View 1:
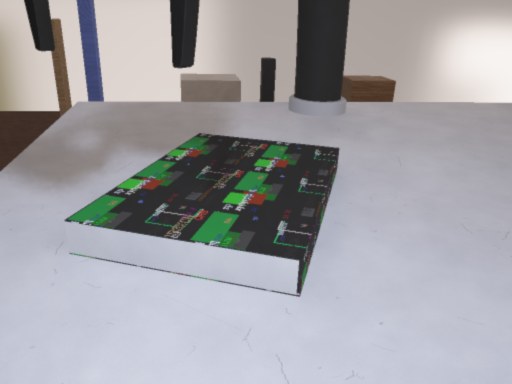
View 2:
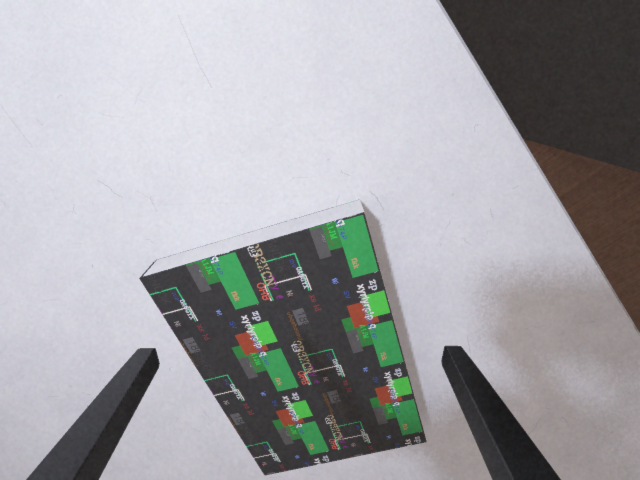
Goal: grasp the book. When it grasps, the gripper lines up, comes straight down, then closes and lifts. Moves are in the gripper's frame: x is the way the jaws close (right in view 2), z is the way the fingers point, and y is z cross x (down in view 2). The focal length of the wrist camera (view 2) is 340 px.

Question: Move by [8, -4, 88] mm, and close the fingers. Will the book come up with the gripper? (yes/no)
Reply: no
